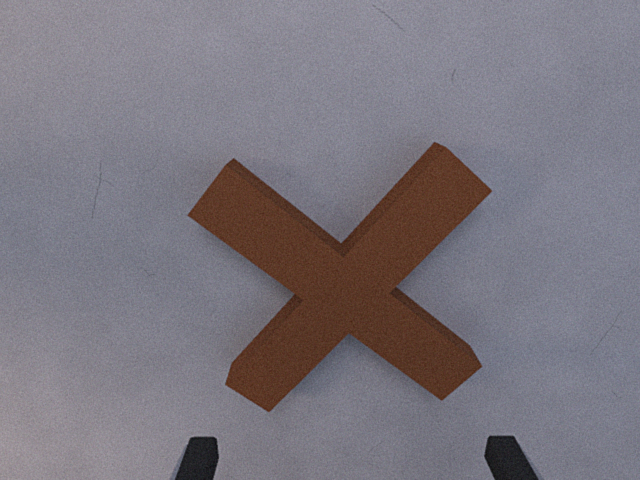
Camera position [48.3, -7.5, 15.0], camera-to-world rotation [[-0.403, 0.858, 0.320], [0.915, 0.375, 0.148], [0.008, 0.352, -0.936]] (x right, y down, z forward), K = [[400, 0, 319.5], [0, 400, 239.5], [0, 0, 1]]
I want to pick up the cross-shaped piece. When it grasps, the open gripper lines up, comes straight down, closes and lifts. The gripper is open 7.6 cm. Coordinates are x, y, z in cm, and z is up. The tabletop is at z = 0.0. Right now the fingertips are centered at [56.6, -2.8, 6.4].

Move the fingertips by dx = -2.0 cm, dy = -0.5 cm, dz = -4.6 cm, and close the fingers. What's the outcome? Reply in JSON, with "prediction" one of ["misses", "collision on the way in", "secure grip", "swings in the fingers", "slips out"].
{"prediction": "misses"}

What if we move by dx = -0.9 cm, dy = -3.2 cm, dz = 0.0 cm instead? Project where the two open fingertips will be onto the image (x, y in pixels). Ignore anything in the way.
[112, 387] and [398, 386]

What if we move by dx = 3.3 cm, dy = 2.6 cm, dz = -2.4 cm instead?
[270, 475] and [472, 474]

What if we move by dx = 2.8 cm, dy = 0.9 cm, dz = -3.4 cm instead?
[238, 429] and [432, 428]
